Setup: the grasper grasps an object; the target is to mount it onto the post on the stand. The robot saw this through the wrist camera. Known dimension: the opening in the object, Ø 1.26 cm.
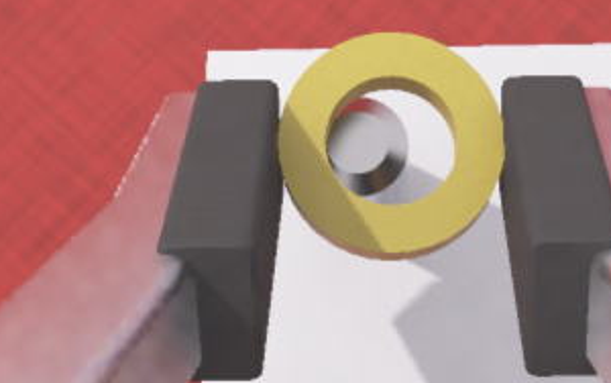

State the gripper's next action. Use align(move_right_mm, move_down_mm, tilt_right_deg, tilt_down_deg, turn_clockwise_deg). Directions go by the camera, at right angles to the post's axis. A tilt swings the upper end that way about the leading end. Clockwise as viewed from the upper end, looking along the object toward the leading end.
align(-3.3, -1.5, -2, 3, 0)

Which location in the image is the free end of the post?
[357, 142]

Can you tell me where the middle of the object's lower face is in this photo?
[390, 151]

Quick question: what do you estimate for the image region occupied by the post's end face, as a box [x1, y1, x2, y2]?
[326, 111, 388, 173]

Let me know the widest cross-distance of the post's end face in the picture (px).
63 px

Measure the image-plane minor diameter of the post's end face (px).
61 px

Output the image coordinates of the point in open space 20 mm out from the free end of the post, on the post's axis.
[351, 94]

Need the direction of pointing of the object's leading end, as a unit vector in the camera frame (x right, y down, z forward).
[-0.04, 0.33, 0.94]

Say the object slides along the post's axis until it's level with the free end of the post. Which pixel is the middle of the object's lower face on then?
[390, 157]
